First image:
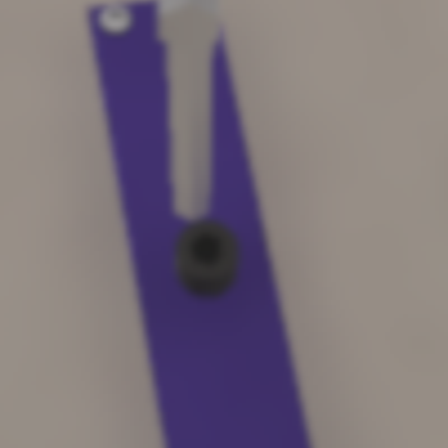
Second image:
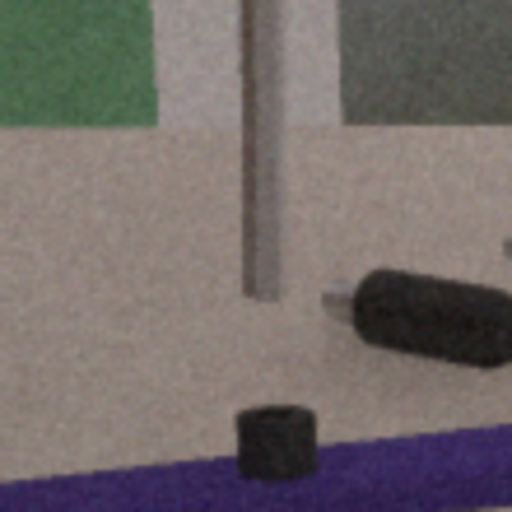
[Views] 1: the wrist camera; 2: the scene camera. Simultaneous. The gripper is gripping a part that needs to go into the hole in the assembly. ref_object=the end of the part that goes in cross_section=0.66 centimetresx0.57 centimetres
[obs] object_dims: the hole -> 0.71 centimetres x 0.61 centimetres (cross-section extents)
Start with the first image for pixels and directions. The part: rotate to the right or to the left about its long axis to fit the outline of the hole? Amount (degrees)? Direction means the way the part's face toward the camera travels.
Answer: Hard to tell from this view: somewhere between 2 degrees right and 32 degrees right. I'd look again from closer, or from another side.
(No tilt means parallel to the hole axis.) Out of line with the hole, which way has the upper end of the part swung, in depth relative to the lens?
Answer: Away from the lens
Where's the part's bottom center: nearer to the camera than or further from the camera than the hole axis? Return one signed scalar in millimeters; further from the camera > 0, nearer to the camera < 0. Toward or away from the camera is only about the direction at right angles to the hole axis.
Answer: 0
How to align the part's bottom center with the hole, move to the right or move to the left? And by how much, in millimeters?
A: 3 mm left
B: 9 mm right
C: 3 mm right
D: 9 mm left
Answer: C
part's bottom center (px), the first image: [191, 204]
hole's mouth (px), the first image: [207, 248]
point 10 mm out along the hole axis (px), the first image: [207, 223]
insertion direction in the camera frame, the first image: [-0.06, 0.27, 0.96]
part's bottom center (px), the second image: [264, 297]
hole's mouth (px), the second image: [275, 414]
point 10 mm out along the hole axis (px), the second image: [272, 349]
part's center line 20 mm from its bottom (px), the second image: [263, 166]
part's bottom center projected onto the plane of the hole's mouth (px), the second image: [270, 410]
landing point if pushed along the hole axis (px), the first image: [192, 250]
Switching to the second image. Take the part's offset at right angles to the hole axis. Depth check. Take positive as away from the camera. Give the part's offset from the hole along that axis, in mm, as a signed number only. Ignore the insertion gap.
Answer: +3
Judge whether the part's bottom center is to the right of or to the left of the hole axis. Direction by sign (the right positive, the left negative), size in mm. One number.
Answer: -1
